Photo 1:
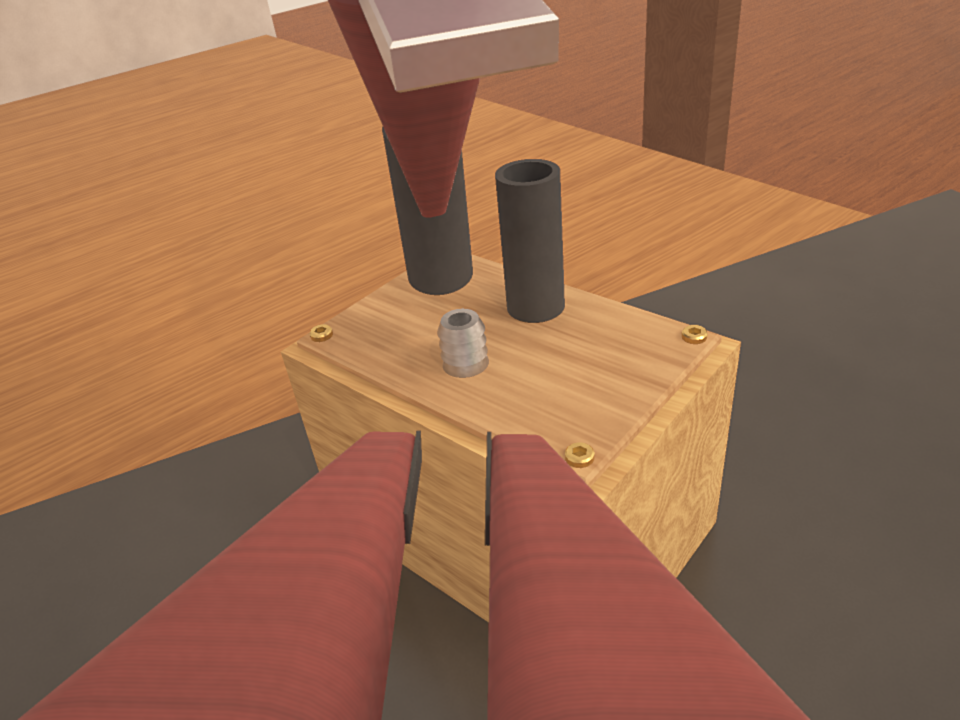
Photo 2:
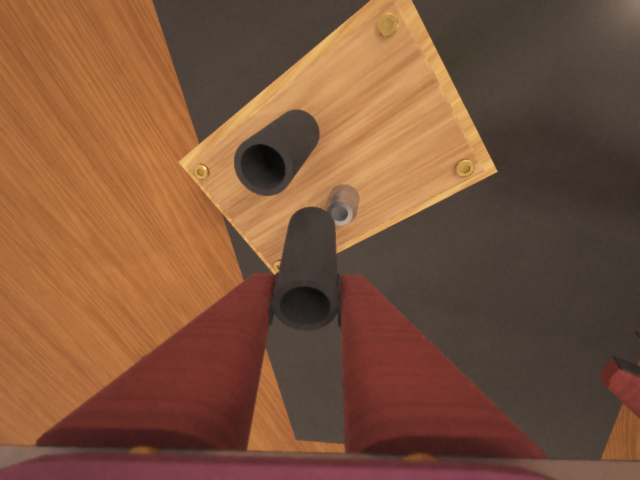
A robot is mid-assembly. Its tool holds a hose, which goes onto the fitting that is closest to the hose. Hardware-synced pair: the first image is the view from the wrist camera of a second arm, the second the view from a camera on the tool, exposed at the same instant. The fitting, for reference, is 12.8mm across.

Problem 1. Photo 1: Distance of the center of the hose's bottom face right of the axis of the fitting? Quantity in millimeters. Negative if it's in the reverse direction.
-3.3
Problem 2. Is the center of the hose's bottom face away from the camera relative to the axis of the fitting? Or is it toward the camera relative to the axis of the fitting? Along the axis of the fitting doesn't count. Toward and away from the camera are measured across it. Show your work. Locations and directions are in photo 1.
Photo 1: leading end at (440, 274), fitting at (459, 319)
Photo 2: leading end at (312, 227), fitting at (339, 213)
Let g be the gap along the axis, d the offset away from photo 1's camera, and s the offset to the right in photo 1
s ≈ -3.3 mm
In photo 1 it looks 12.3 mm out along the axis: 0.83 g + 0.55 d + 0.01 s = 12.3
In photo 2 it looks -8.2 mm across the axis (right is positive): -1.0 d - 0.09 s = -8.2
Solving: g = 9.2 mm, d = 8.5 mm
So: Away
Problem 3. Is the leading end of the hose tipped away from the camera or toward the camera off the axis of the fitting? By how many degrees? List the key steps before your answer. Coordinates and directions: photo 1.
Leading end at (440, 274)
10 mm back along its center line: (436, 243)
If it were straight, that would be at (435, 240)
The difference has a component of 2.9 px toward the camera
At about 1.84 px/mm, that's 2.9 / 1.84 = 1.6 mm
Its tail end leans asin(1.6 / 10) = 9° that way, so its leading end points away from the camera
So: 9 degrees away
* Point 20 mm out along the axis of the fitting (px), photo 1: (450, 251)
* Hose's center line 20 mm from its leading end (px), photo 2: (309, 258)
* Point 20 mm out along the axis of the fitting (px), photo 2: (331, 239)
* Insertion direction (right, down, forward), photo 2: [0.18, -0.50, 0.85]
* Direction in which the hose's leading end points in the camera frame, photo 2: [0.02, -0.51, 0.86]
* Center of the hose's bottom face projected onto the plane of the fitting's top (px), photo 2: (316, 216)
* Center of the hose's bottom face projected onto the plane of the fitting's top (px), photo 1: (444, 303)
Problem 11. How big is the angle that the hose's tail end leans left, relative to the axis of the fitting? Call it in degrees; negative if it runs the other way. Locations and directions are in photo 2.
-9
